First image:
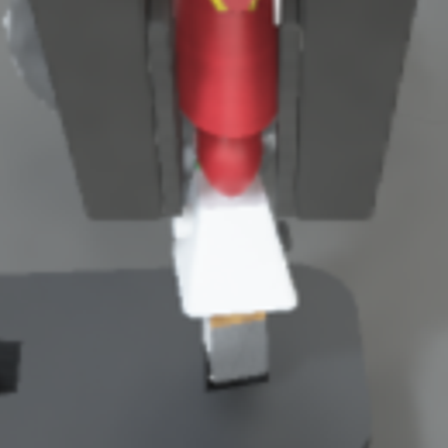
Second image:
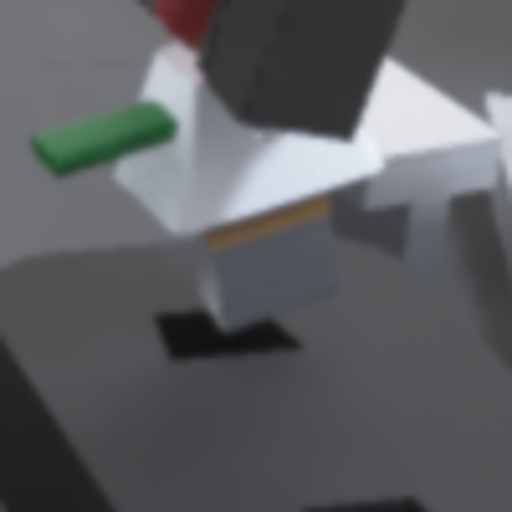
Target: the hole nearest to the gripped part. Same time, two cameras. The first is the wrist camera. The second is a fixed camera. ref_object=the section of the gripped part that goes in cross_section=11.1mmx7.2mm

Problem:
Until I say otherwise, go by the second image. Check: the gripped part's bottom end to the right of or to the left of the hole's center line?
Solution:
right
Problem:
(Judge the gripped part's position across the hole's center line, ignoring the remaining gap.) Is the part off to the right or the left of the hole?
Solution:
It's off to the right.
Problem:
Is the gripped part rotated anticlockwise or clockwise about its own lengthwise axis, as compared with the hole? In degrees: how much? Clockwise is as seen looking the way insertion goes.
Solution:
5 deg anticlockwise
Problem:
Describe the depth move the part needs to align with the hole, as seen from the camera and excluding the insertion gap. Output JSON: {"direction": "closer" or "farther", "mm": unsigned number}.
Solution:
{"direction": "closer", "mm": 1.4}
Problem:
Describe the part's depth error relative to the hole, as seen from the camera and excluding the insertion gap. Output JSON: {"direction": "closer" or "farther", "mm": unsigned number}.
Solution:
{"direction": "farther", "mm": 1.4}
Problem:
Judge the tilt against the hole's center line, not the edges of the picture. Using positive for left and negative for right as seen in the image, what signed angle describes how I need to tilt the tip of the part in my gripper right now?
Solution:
11°
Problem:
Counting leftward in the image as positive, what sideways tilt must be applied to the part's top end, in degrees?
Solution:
-11°
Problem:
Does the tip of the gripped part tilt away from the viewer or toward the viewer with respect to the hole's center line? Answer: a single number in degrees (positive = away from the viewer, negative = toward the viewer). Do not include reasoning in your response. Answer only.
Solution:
+5
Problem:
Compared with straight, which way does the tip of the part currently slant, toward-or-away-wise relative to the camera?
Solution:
Away from the camera
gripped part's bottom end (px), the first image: (235, 359)
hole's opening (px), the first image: (235, 357)
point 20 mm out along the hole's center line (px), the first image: (231, 240)
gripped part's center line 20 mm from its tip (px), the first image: (231, 220)
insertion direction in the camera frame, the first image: [0.01, 0.60, 0.80]
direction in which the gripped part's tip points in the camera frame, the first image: [0.02, 0.75, 0.66]
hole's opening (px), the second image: (221, 332)
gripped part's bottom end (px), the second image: (261, 297)
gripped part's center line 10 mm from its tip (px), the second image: (250, 197)
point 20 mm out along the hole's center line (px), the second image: (244, 122)
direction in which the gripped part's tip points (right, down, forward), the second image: [0.15, 0.85, 0.50]
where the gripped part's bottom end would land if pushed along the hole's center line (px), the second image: (258, 328)
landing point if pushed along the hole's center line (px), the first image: (236, 375)
